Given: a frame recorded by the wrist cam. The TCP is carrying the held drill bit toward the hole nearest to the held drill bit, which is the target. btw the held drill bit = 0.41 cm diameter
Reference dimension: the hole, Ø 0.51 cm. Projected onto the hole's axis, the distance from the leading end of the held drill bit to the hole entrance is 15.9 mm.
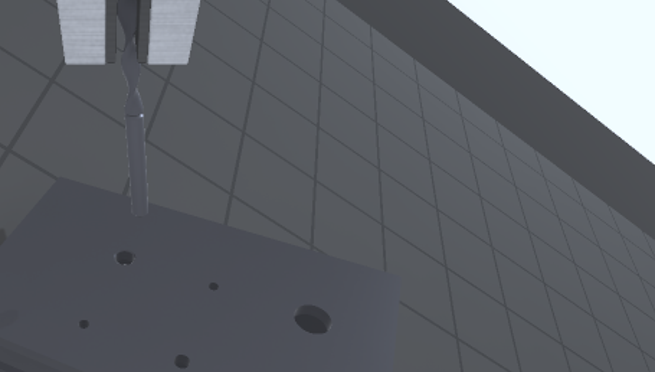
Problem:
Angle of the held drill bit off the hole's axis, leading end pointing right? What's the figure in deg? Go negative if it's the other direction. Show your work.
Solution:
Leading end at (140, 212)
30 mm back along its center line: (132, 97)
If it were straight, that would be at (147, 103)
The difference has a component of 14.6 px left
At about 4.78 px/mm, that's 14.6 / 4.78 = 3.1 mm
Its rear end leans asin(3.1 / 30) = 6° that way, so its leading end points right
Answer: 6
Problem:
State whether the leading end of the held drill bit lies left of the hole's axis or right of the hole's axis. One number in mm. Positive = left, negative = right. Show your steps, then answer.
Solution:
Leading end at (140, 212), hole at (124, 257)
Gap along the axis ≈ 15.9 mm
Pushed straight in, it lands at (137, 257)
Its miss has a component of 12.7 px right
Scale that way ≈ 3.77 px/mm
Offset = 12.7 / 3.77 = 3.4 mm
Answer: -3.4
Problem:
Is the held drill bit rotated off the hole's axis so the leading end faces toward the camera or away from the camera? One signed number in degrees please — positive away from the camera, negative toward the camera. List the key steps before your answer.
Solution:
If it were straight, the held drill bit would be seen about 49° from end-on
It's seen about 54° from end-on
Its rear end leans 54 - 49 = 5° away from the camera, so its leading end points toward the camera
Answer: -5
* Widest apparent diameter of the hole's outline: 19 px
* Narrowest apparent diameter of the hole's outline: 14 px
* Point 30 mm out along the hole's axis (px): (128, 165)
